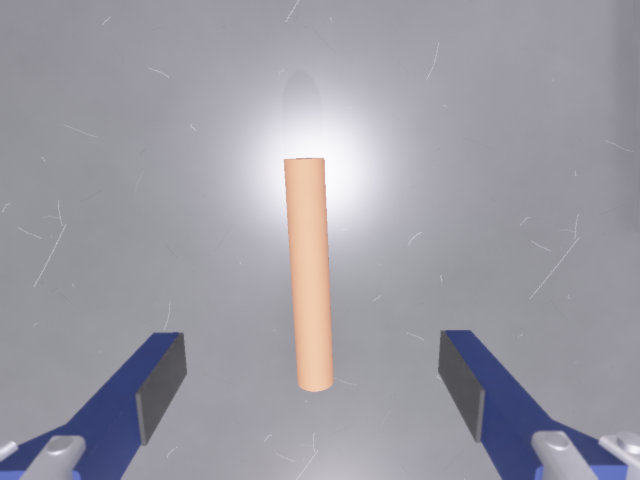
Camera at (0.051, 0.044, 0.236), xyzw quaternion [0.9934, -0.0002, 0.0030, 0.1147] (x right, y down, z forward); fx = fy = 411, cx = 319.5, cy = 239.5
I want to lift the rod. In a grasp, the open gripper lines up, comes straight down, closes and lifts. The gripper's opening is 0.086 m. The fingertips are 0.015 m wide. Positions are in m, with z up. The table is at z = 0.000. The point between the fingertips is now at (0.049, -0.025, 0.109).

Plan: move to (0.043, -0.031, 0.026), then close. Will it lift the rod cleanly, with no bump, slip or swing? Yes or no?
No
